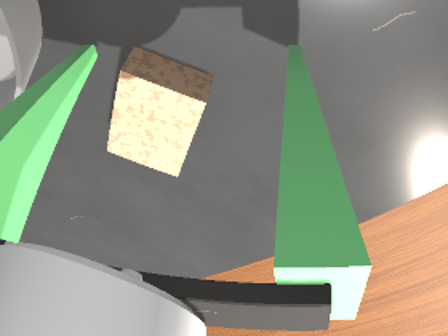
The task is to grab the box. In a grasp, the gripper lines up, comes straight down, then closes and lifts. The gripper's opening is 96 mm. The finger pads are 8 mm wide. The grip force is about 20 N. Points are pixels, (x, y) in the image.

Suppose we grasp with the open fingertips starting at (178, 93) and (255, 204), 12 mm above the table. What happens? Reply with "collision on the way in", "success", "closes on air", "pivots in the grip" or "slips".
collision on the way in
